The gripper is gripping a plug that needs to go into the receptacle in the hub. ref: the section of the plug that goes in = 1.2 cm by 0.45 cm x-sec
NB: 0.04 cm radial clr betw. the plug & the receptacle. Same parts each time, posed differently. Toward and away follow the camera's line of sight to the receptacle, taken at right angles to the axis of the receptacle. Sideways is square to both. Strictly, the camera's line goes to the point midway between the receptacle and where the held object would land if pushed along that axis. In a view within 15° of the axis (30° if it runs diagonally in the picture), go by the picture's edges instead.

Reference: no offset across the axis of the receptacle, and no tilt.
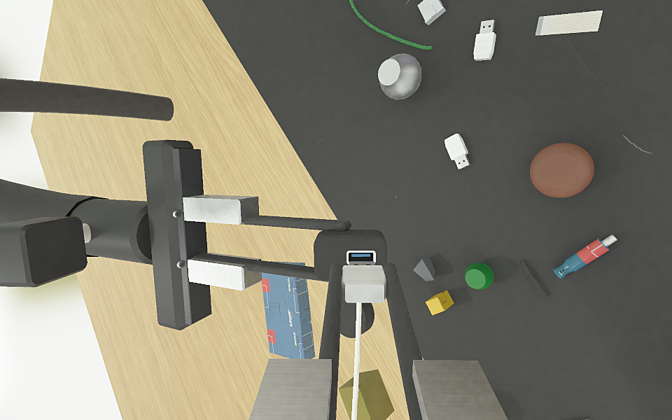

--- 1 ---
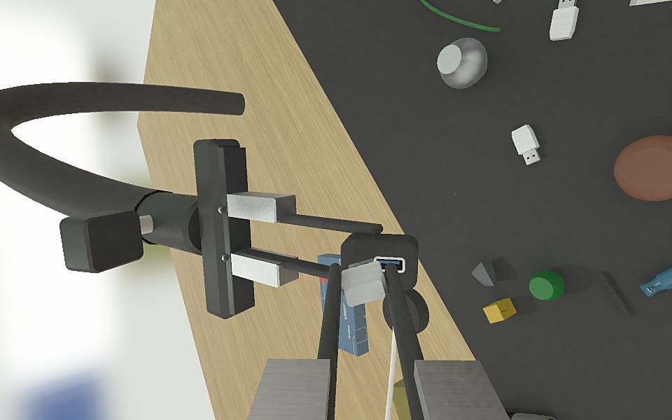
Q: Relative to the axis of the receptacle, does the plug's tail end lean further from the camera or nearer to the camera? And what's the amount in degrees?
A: 6° nearer

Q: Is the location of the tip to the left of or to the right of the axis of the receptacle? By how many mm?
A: 11.5 mm left

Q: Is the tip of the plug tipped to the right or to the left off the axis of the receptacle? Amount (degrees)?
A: 10° left
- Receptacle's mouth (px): [389, 264]

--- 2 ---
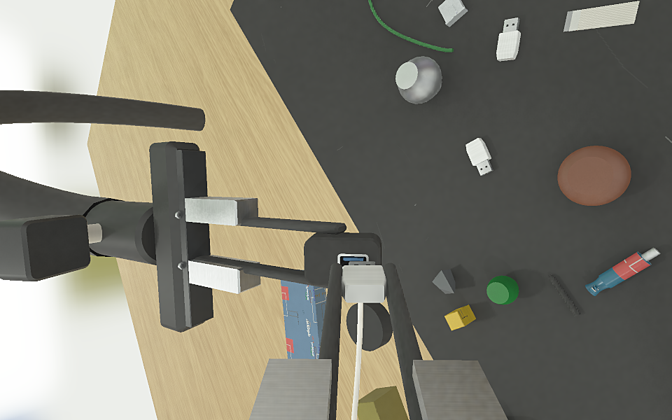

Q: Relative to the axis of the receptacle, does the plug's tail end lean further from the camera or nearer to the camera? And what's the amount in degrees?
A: 0°

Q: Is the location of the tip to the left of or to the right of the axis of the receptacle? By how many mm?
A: 4.6 mm right

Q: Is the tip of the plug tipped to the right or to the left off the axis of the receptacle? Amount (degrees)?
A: 6° left
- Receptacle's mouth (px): [353, 261]

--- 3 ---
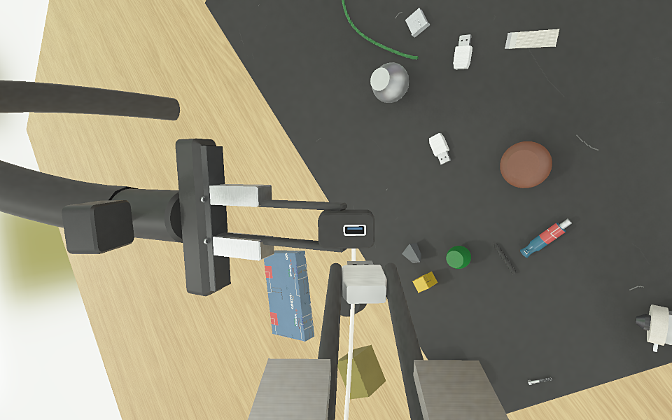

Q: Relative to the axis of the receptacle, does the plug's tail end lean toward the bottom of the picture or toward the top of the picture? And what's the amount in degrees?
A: 1° down

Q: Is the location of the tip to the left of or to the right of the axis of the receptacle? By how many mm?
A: 0.9 mm right

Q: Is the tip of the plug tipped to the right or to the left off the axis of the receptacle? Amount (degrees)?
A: 2° left
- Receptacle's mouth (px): [354, 230]

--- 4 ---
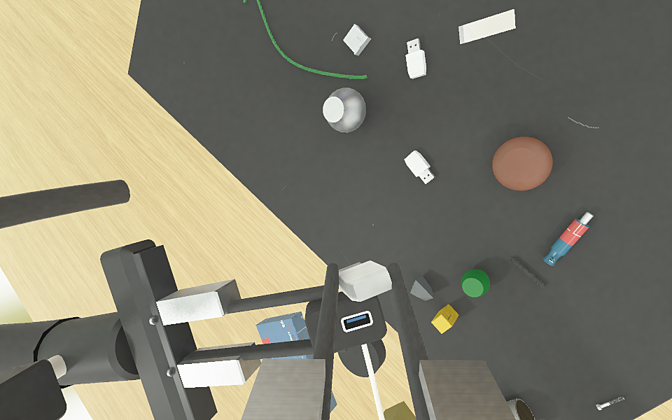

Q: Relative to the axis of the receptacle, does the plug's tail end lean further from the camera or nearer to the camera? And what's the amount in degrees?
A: 1° nearer

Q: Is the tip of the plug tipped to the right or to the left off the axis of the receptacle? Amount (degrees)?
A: 11° left
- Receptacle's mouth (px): [357, 321]

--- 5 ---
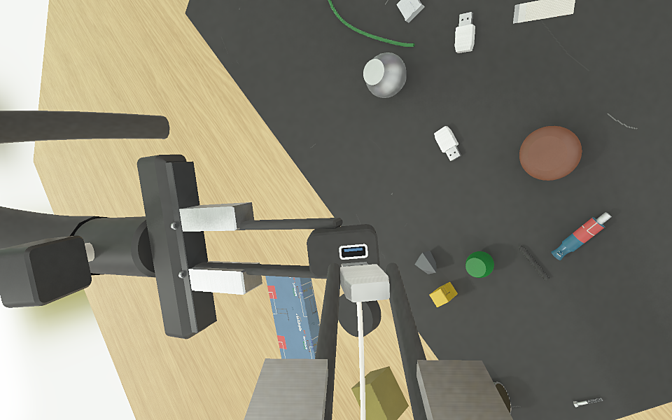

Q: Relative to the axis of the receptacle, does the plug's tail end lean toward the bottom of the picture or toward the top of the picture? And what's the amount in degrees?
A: 2° up

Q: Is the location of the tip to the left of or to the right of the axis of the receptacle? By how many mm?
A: 0.2 mm right

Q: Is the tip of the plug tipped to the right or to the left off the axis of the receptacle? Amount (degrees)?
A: 10° left
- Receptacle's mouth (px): [353, 251]

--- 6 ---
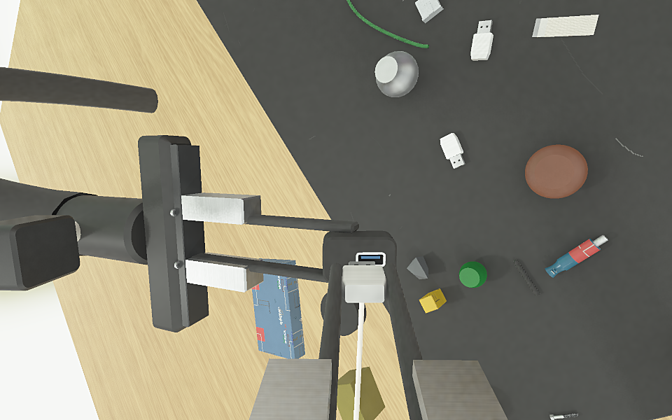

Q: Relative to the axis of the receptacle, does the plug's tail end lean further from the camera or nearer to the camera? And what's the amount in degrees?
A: 2° nearer

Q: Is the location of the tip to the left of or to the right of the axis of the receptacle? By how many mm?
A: 5.0 mm left

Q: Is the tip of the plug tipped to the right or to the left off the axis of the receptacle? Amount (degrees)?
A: 2° right
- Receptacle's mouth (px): [370, 259]

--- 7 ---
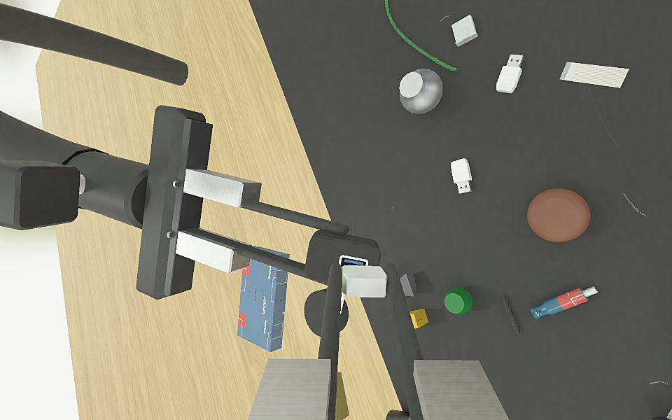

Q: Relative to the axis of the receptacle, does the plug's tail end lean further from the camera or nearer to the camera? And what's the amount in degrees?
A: 7° nearer

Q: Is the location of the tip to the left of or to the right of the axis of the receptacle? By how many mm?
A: 3.2 mm right

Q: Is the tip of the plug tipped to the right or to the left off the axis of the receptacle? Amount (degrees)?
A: 3° left
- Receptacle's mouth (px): [353, 264]
